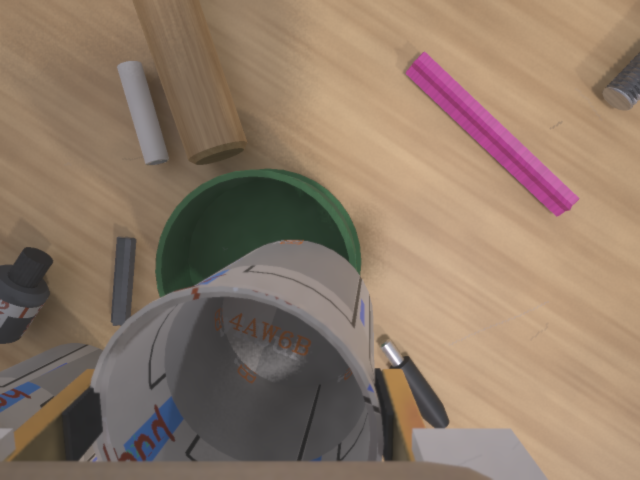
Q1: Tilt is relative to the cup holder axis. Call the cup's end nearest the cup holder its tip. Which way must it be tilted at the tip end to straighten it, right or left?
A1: left

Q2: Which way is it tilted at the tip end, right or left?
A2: right

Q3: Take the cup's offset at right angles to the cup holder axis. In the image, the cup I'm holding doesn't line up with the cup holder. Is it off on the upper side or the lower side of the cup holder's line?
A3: lower

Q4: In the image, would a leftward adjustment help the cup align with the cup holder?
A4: Yes

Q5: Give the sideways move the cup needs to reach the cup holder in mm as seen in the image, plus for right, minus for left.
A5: -14.4 mm

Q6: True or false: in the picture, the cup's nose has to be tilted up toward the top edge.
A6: False

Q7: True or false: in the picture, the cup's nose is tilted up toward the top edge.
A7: True

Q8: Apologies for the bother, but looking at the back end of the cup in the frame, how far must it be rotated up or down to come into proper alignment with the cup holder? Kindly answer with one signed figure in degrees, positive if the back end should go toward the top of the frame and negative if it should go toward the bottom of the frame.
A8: +5°
